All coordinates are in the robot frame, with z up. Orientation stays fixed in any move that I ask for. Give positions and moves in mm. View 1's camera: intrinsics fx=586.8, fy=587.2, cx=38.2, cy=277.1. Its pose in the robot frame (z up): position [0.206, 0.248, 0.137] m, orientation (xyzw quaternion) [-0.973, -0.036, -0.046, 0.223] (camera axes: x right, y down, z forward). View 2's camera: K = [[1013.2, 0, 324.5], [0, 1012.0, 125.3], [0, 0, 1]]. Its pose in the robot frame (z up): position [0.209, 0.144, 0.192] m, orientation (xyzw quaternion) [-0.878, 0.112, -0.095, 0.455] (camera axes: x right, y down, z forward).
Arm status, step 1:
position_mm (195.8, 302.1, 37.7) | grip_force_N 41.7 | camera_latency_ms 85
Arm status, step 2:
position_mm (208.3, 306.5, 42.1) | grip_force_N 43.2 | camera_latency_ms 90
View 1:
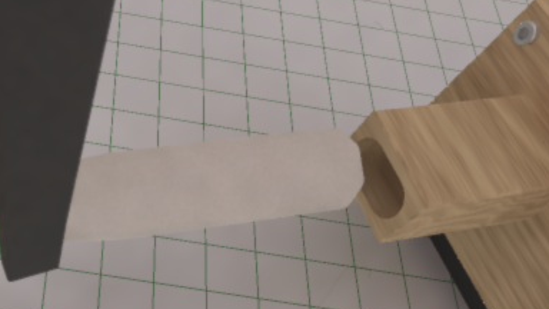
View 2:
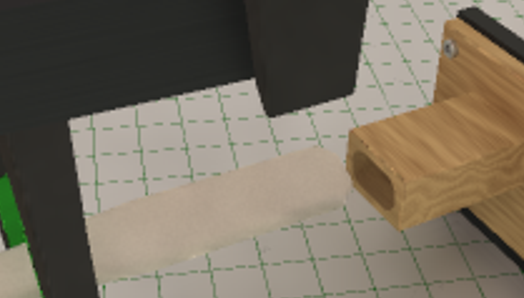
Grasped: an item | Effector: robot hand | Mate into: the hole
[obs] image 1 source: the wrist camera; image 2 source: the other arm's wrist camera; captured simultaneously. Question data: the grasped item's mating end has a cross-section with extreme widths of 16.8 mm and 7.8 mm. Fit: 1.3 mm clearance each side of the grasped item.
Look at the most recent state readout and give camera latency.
90 ms

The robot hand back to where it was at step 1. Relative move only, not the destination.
(-12.5, -4.4, -4.4)
